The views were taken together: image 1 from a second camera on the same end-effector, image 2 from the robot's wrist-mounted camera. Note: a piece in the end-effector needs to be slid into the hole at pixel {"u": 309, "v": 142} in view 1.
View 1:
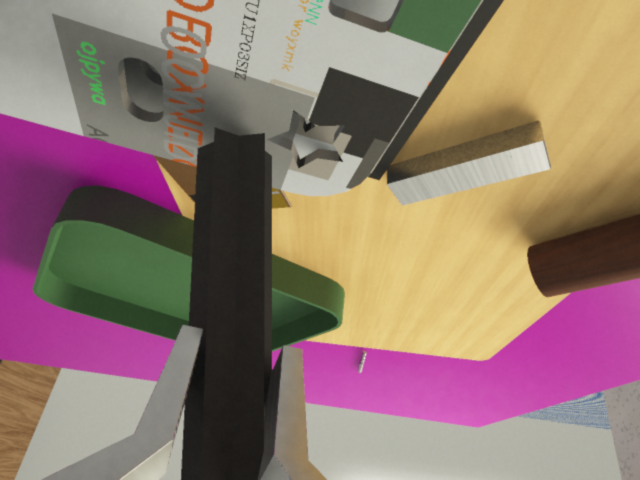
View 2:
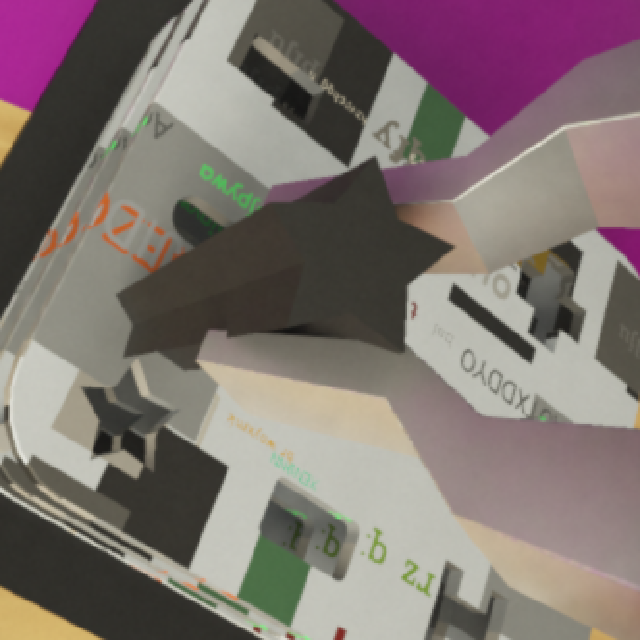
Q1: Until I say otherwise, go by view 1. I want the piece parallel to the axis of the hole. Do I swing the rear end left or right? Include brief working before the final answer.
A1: Tip at (236, 146)
50 mm back along its center line: (232, 346)
If it were straight, that would be at (182, 333)
The difference has a component of 48.9 px right
At about 4.83 px/mm, that's 48.9 / 4.83 = 10.1 mm
Its rear end leans asin(10.1 / 50) = 12° that way, so its tip points left
Answer: Left

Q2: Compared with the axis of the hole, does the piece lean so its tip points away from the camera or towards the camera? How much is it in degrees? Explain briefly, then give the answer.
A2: If it were straight, the piece would be seen about 50° from end-on
It's seen about 62° from end-on
Its rear end leans 62 - 50 = 12° away from the camera, so its tip points towards the camera
Answer: Towards, 12°

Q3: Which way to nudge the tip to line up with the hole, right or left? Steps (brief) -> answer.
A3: Tip at (236, 146), hole at (309, 142)
Gap along the axis ≈ 4.6 mm
Pushed straight in, it lands at (240, 133)
Its miss has a component of 69.0 px left
Scale that way ≈ 3.86 px/mm
Offset = 69.0 / 3.86 = 17.9 mm
Answer: Right
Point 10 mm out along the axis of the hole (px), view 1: (304, 171)
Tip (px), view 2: (161, 321)
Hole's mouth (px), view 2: (129, 416)
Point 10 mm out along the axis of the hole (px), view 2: (156, 413)
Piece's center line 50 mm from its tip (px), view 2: (256, 290)
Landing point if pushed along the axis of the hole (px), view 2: (149, 325)
